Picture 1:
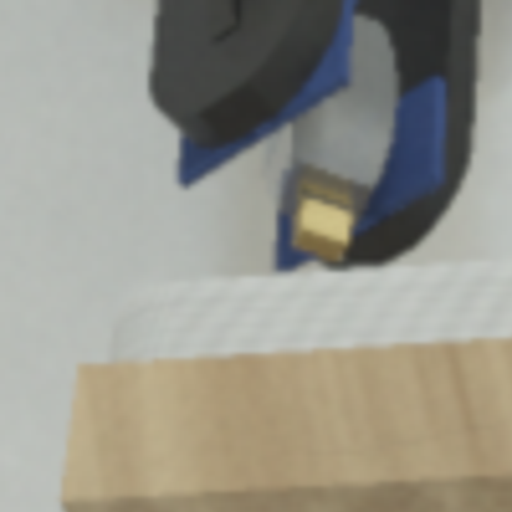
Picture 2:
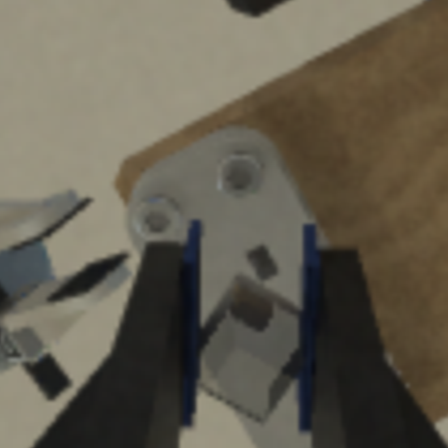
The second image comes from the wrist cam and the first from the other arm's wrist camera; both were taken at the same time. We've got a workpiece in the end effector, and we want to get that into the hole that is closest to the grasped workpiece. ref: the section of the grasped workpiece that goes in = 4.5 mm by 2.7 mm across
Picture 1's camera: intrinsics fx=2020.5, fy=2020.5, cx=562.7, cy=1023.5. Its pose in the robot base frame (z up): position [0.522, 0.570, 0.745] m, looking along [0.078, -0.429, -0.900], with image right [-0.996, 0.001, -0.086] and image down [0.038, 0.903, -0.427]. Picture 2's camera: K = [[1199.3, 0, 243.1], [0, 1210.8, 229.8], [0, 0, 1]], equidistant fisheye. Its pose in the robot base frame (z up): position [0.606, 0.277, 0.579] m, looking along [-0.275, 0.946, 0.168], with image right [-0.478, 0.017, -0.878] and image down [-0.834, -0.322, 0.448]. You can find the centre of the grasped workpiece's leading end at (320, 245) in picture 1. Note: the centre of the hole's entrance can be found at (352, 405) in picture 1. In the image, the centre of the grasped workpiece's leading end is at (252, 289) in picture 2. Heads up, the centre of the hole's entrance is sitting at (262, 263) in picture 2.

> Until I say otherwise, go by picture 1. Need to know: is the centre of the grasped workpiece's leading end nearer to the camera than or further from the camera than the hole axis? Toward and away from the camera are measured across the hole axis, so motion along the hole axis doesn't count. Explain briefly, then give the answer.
Picture 1: tip at (320, 245), hole at (352, 405)
Picture 2: tip at (252, 289), hole at (262, 263)
Let g be the gap along the axis, d the offset away from picture 1's camera, and s the offset to the right in picture 1
s ≈ -3.8 mm
In picture 1 it looks 14.0 mm out along the axis: 0.74 g - 0.67 d - 0.01 s = 14.0
In picture 2 it looks -1.3 mm across the axis (right is positive): 0.74 d + 0.67 s = -1.3
Solving: g = 20.4 mm, d = 1.7 mm
Answer: further

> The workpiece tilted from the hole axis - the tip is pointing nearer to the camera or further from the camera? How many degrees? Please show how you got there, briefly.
Tip at (320, 245)
10 mm back along its center line: (325, 168)
If it were straight, that would be at (325, 168)
The difference has a component of 0.0 px further from the camera
At about 8.4 px/mm, that's 0.0 / 8.4 = 0.0 mm
Its rear end leans asin(0.0 / 10) = 0° that way
Answer: 0°

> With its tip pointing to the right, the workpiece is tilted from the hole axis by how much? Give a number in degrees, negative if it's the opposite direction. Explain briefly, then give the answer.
Tip at (320, 245)
10 mm back along its center line: (325, 168)
If it were straight, that would be at (325, 168)
The difference has a component of 0.0 px to the left
At about 10.57 px/mm, that's 0.0 / 10.57 = 0.0 mm
Its rear end leans asin(0.0 / 10) = 0° that way
Answer: 0

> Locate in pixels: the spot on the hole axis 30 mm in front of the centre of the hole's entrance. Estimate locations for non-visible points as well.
(366, 161)

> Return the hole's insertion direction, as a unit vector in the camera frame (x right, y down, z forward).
[0.00, 0.90, -0.43]

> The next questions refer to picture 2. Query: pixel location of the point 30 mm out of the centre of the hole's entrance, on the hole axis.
(262, 347)

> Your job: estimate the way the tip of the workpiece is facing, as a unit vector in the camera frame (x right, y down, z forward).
[0.02, -0.32, 0.95]

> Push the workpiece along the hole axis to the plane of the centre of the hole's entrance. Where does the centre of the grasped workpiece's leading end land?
(253, 238)

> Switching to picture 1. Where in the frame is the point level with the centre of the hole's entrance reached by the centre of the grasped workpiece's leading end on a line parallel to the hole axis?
(309, 413)
